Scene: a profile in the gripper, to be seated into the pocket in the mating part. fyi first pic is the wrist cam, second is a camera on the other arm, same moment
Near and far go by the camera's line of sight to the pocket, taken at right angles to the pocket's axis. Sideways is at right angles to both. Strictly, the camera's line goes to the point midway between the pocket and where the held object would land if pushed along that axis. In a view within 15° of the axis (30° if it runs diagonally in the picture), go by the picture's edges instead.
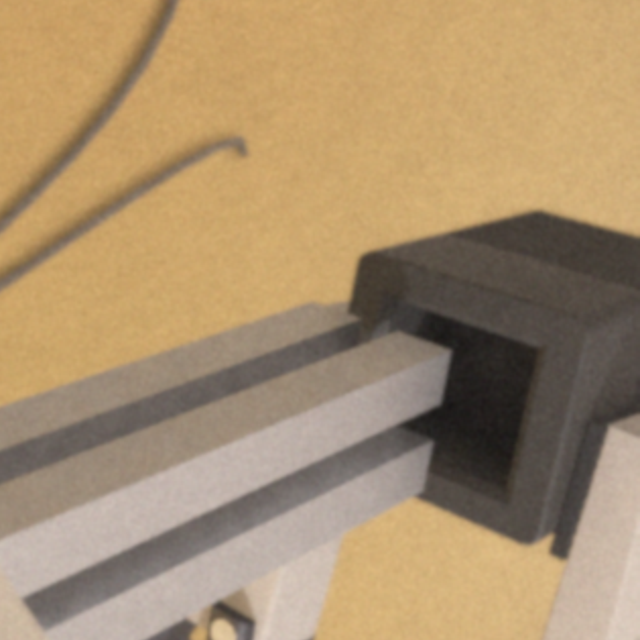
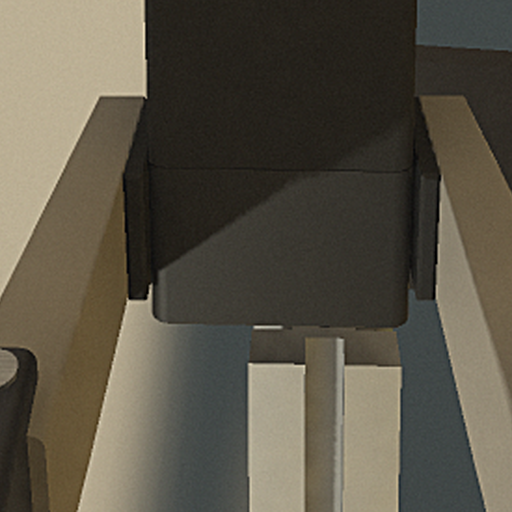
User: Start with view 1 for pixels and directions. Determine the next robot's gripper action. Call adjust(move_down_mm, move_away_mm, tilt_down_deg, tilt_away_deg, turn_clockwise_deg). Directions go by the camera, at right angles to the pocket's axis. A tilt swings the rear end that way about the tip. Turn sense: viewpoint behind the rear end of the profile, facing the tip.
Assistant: adjust(3.6, -4.6, -2, -1, 0)
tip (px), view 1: (366, 394)
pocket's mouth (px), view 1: (444, 394)
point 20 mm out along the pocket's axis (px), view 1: (367, 424)
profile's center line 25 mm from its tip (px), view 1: (258, 440)
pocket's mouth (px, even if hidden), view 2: (282, 252)
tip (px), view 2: (323, 318)
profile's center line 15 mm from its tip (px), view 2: (322, 414)
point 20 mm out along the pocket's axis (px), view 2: (282, 379)
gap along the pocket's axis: 10.0 mm
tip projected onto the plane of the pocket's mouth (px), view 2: (324, 254)
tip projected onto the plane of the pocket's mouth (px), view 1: (404, 380)
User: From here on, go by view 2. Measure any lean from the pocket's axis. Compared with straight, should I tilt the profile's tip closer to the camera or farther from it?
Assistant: Closer to the camera.
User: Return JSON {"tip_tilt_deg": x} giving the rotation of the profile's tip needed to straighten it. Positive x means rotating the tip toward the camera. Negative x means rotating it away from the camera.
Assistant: {"tip_tilt_deg": 2}
